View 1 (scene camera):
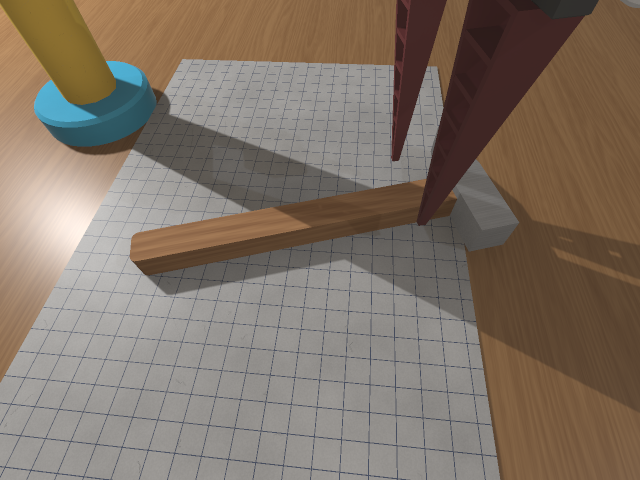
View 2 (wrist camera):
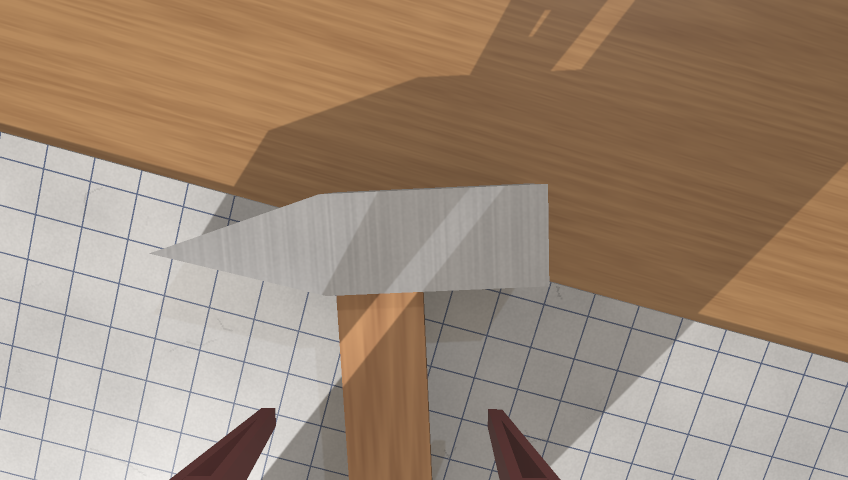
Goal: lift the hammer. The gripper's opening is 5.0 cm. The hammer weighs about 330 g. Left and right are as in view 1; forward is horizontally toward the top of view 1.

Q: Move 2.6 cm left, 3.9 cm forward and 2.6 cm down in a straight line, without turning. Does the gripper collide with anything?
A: Yes
